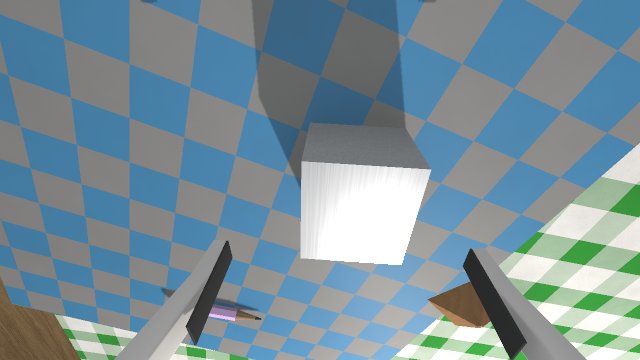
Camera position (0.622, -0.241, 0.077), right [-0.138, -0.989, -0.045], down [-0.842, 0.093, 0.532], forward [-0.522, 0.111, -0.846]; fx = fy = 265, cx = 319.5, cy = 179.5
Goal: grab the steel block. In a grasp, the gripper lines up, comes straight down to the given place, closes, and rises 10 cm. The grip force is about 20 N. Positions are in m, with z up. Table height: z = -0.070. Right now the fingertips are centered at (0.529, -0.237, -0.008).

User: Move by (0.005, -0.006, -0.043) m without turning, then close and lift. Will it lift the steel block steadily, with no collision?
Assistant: Yes.

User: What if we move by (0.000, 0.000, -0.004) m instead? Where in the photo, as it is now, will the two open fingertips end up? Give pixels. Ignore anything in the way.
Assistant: (233, 243) and (462, 250)

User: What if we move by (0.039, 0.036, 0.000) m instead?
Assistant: (115, 187) and (383, 194)
